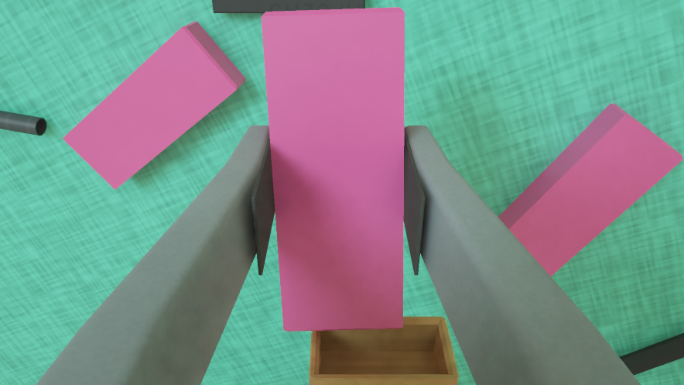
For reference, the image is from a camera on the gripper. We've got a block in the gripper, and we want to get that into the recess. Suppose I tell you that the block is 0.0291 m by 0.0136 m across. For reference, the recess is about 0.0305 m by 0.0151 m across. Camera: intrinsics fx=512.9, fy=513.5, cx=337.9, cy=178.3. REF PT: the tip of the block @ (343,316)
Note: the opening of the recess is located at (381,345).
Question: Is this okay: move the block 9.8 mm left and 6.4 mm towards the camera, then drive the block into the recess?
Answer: No. That move goes the wrong way. Swing the block's rear end 3° right and 15° towards the camera, pivoting on its tip. Shift the block 9.8 mm right and 6.4 mm towards the camera. Then guide it straight in.
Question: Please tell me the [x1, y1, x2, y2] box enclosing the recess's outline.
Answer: [318, 321, 448, 371]
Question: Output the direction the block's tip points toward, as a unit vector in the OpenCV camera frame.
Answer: [0.03, 0.96, 0.29]
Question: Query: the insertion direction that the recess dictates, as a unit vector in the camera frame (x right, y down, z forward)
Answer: [0.00, 0.85, 0.53]
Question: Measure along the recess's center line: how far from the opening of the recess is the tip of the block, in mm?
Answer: 2.4 mm
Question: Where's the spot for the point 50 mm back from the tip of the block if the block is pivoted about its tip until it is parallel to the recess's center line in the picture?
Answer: (344,144)
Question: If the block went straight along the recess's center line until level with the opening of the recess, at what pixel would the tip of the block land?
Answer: (343,323)
